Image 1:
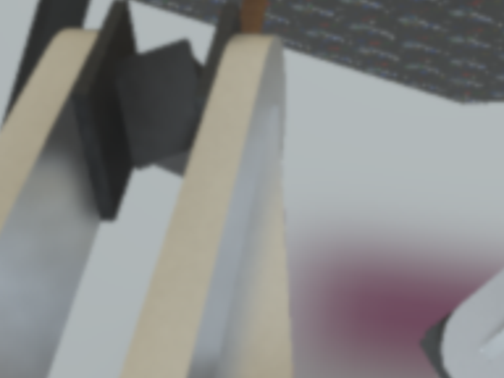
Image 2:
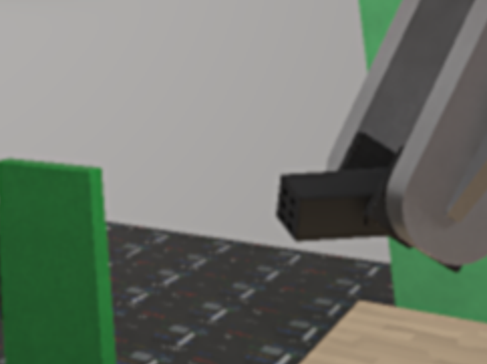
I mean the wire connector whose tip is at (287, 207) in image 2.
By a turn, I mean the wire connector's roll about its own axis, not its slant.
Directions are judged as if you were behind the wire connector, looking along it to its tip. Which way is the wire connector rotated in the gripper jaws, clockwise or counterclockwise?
counterclockwise
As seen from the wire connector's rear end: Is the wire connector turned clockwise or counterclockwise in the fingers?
counterclockwise
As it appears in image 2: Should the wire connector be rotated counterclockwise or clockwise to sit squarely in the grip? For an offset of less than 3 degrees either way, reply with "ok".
counterclockwise
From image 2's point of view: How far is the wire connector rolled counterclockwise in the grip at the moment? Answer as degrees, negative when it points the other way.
-21
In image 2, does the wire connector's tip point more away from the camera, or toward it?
toward
